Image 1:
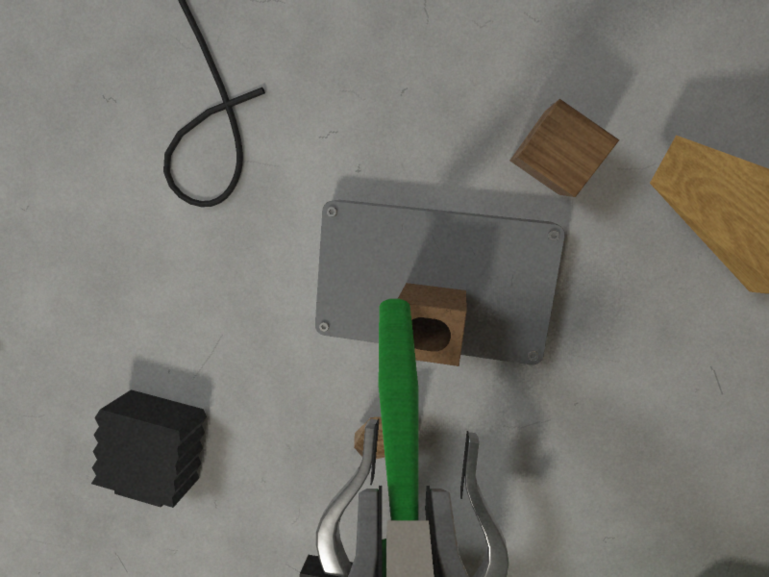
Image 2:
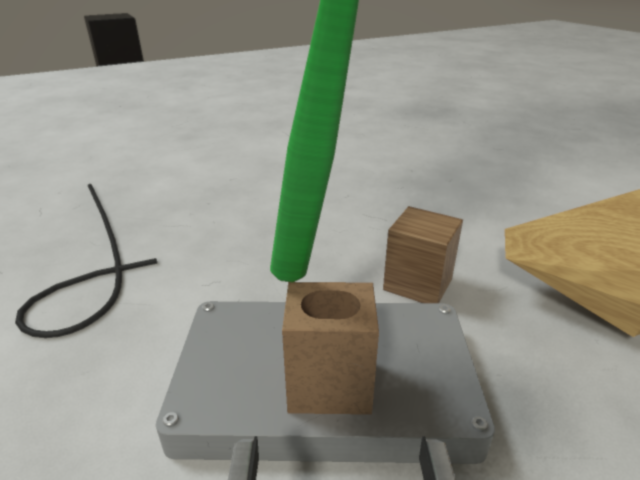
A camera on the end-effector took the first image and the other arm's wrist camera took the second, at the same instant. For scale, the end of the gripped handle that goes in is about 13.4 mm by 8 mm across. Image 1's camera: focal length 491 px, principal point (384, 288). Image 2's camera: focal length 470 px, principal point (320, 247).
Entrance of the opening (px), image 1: (427, 334)
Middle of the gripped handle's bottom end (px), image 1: (394, 303)
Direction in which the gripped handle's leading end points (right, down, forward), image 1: [0.00, -0.46, 0.89]
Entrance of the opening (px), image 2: (330, 304)
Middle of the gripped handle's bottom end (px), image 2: (287, 276)
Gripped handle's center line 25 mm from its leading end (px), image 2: (296, 228)
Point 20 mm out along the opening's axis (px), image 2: (331, 255)
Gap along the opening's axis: 0.21 cm
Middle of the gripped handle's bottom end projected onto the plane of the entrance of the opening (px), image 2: (287, 281)
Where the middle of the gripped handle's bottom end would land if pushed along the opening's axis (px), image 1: (395, 302)

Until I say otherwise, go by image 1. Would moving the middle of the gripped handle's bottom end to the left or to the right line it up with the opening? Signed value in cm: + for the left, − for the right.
-1.82

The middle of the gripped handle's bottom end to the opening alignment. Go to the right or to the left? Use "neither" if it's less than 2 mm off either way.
Right

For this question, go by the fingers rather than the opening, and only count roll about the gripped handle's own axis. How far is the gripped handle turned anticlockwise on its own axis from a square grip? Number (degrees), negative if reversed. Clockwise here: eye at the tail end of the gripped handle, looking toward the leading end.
0

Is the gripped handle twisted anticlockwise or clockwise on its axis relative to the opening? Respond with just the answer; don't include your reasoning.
Anticlockwise

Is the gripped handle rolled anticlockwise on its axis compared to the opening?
Yes

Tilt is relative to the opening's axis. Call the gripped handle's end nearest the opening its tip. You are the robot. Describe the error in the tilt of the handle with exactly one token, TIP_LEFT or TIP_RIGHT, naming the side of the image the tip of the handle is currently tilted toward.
TIP_LEFT

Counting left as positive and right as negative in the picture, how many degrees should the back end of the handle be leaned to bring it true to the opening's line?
13°

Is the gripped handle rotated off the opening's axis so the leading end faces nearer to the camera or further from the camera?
Nearer

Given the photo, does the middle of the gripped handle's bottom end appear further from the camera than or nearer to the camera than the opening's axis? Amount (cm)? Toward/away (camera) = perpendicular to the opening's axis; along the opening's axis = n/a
0.87 cm nearer

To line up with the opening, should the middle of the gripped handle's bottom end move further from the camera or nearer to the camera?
Further
